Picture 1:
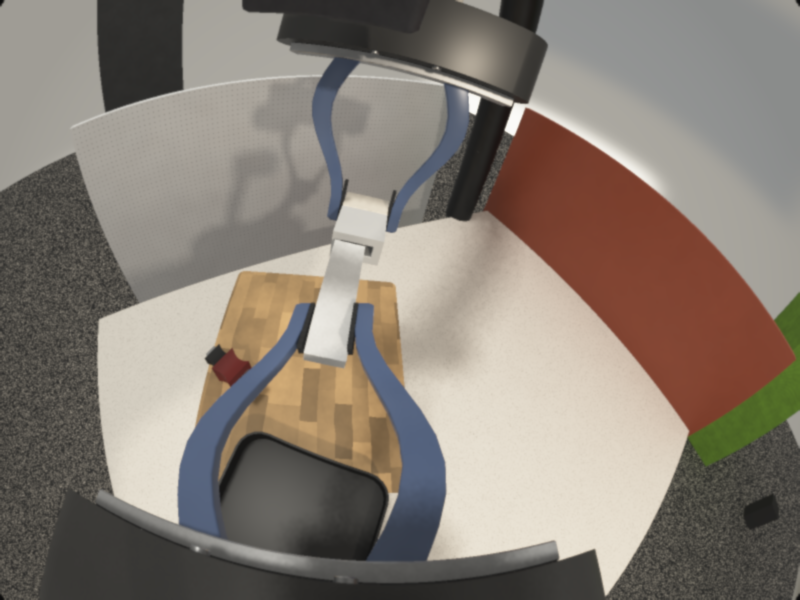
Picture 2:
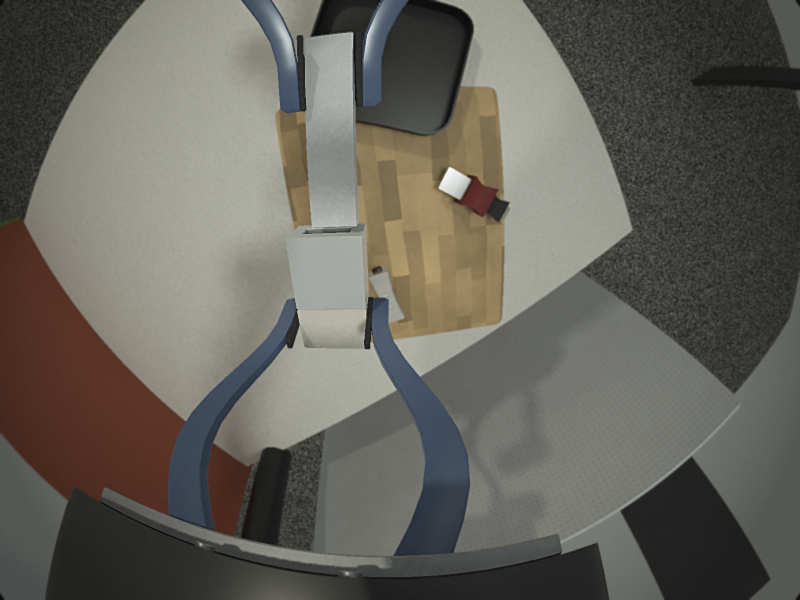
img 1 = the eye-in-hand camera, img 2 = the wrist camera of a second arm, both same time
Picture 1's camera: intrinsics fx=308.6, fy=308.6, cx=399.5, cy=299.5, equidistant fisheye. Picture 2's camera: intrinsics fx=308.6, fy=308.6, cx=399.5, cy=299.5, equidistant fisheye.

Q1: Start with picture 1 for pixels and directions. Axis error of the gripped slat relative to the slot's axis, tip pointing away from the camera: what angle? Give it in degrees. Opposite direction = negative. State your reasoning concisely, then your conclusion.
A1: Tip at (349, 246)
50 mm back along its center line: (333, 314)
If it were straight, that would be at (333, 311)
The difference has a component of 2.5 px further from the camera
At about 1.45 px/mm, that's 2.5 / 1.45 = 1.7 mm
Its tail end leans asin(1.7 / 50) = 2° that way, so its tip points nearer to the camera
So: -2

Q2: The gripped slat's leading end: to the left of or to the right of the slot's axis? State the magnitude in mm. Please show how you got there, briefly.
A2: Tip at (349, 246), slot at (356, 248)
Gap along the axis ≈ 2.6 mm
Pushed straight in, it lands at (349, 244)
Its miss has a component of 7.0 px to the left
Scale that way ≈ 1.73 px/mm
Offset = 7.0 / 1.73 = 4.0 mm
So: left, 4.0 mm

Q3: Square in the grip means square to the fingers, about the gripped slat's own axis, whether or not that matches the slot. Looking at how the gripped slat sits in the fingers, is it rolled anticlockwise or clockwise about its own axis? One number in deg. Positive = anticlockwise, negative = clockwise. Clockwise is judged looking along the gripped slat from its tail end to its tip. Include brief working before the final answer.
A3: Across its tip, its midline runs from (334, 243) to (364, 250)
Square in the fingers, that would run from (334, 246) to (364, 247)
So it's rolled about 16° clockwise
So: -16

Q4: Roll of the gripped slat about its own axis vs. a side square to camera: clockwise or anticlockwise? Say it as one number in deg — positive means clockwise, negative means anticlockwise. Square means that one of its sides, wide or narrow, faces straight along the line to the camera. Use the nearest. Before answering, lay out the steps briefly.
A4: Across its tip, its midline runs from (334, 243) to (364, 250)
Square to the camera, that would run from (334, 243) to (364, 250)
So it's rolled about 0°
So: 0

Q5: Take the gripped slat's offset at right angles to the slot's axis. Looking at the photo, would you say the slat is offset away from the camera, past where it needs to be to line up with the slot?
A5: No

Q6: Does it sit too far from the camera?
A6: No.
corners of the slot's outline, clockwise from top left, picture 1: (341, 240), (373, 247), (370, 257), (339, 250)
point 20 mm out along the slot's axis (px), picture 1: (351, 270)
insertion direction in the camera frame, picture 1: [0.02, -0.71, 0.70]
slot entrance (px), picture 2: (327, 230)
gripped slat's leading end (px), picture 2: (335, 225)
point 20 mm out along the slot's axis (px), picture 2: (323, 180)
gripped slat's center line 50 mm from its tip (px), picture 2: (330, 96)
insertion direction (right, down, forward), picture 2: [0.00, 0.88, 0.48]
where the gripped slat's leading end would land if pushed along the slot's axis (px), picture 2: (336, 231)
